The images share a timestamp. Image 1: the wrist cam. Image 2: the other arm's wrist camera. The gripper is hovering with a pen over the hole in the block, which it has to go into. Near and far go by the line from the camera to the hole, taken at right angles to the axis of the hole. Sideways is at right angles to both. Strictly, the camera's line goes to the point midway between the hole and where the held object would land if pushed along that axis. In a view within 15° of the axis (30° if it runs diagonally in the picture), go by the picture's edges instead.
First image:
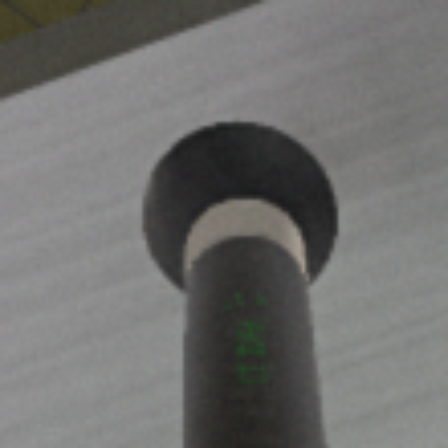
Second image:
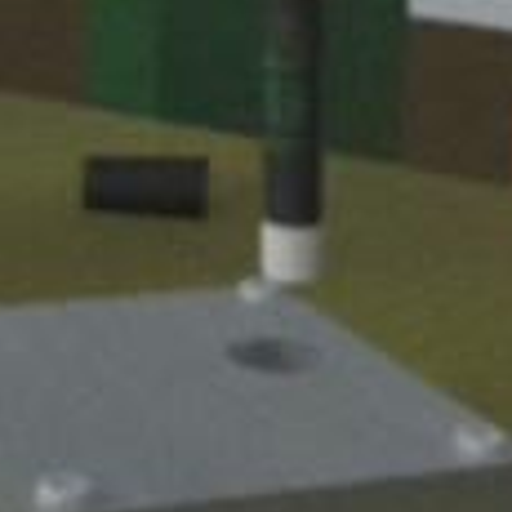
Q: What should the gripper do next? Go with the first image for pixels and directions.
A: Swing the pen's back end 8° to the left, pivoting on its leading end. Then push it straight in.
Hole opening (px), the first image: (239, 217)
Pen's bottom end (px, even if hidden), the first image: (244, 250)
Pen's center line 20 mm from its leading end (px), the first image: (249, 352)
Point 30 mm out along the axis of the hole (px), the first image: (187, 334)
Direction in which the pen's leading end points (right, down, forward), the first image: [0.00, -0.35, 0.94]
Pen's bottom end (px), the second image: (292, 275)
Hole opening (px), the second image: (279, 355)
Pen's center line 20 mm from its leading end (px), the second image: (293, 145)
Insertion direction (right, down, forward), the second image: [-0.04, 0.96, 0.28]
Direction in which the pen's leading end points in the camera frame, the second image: [0.02, 0.92, 0.40]
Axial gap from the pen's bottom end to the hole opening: 12.9 mm
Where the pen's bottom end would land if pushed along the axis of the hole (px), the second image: (287, 359)
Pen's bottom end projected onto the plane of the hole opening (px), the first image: (263, 205)
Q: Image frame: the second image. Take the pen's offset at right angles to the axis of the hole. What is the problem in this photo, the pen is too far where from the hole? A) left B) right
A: B
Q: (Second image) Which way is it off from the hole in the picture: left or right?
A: Right
